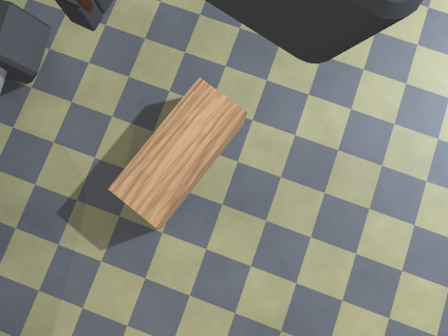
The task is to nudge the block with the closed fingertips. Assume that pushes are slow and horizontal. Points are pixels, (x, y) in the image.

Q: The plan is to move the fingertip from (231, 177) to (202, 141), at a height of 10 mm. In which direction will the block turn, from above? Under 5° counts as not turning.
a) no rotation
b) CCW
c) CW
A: b
